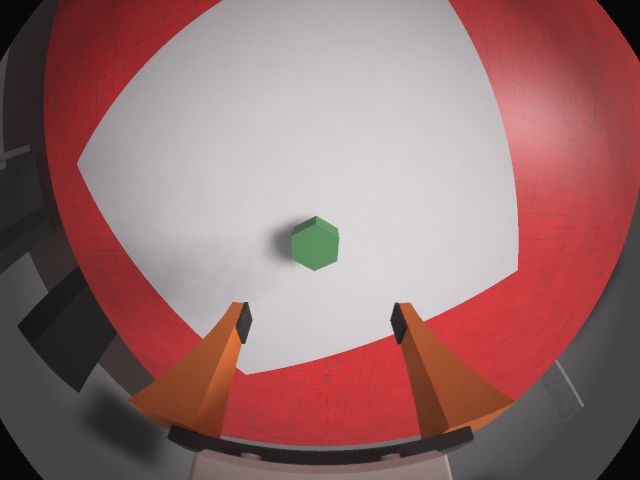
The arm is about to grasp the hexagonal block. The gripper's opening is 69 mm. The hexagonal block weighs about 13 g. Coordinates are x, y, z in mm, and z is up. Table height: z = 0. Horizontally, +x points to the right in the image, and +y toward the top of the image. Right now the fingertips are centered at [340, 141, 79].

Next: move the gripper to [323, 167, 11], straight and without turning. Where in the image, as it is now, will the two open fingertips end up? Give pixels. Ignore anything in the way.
[247, 213] and [347, 212]

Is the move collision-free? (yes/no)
yes

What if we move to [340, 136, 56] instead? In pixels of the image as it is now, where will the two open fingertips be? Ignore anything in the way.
[261, 290] and [381, 290]

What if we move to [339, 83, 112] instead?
[258, 416] and [378, 417]

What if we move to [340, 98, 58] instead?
[269, 335] and [372, 335]

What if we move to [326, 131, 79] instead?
[229, 322] and [362, 326]
